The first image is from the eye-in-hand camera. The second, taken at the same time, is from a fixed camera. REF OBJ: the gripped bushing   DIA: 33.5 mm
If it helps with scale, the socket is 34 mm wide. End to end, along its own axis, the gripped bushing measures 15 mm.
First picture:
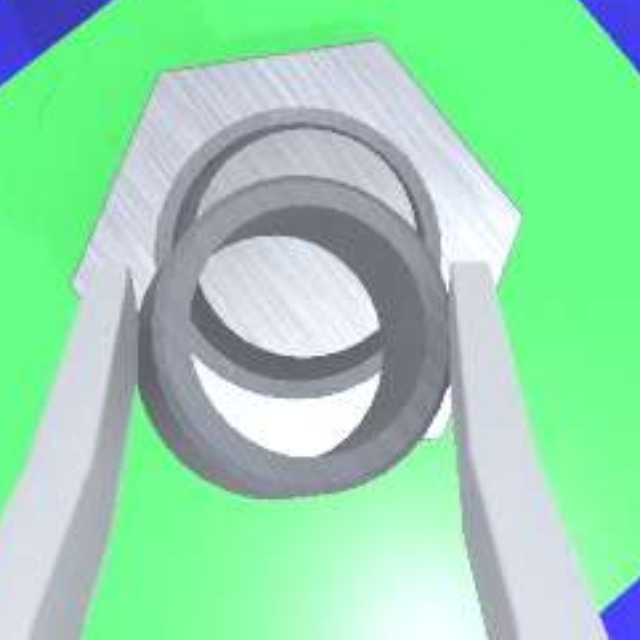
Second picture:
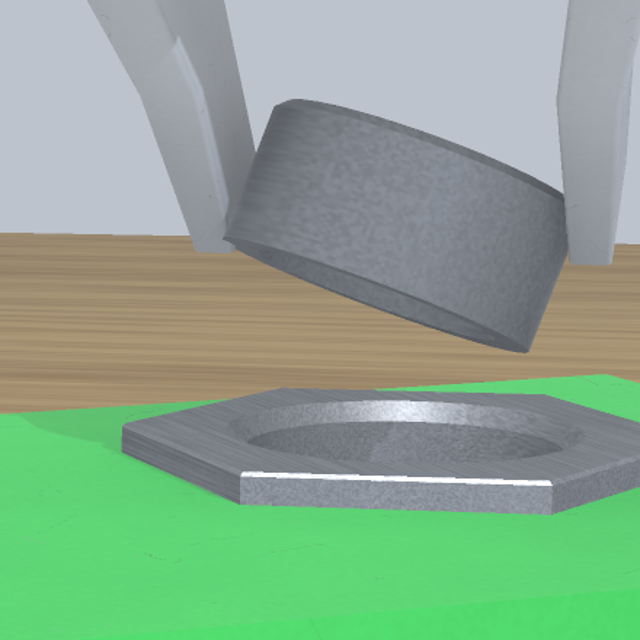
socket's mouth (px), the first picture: [298, 250]
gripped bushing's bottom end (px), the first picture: [277, 346]
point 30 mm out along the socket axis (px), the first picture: [285, 267]
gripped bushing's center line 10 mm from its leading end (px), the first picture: [298, 333]
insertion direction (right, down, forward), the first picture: [-0.01, 0.14, 0.99]
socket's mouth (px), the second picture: [404, 430]
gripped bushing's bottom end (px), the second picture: [374, 295]
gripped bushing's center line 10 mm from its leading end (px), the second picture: [409, 204]
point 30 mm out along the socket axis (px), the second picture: [412, 149]
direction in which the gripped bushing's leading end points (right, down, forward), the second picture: [-0.36, 0.93, 0.06]
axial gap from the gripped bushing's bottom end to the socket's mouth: 15.8 mm
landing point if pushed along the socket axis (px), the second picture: [370, 445]
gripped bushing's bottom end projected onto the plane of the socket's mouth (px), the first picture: [284, 329]

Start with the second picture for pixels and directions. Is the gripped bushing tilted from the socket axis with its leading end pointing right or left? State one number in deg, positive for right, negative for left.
-20

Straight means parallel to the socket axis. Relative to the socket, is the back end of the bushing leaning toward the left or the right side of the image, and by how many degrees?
Toward the right side, 20 degrees

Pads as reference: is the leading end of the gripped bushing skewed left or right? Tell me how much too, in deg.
17° left

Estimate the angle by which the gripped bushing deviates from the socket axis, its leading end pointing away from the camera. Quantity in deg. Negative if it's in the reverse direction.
-12

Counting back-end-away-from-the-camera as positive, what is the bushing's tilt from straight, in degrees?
12 degrees

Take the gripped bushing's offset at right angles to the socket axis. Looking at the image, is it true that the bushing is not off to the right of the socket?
Yes

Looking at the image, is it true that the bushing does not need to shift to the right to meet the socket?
No

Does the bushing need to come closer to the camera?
No.

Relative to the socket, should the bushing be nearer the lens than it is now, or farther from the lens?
Farther

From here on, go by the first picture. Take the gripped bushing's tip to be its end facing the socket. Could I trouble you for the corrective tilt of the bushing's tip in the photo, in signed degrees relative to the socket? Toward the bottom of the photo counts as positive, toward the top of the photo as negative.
-15°

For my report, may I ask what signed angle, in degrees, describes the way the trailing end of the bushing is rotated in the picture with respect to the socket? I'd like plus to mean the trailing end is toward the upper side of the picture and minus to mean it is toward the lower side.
+15°
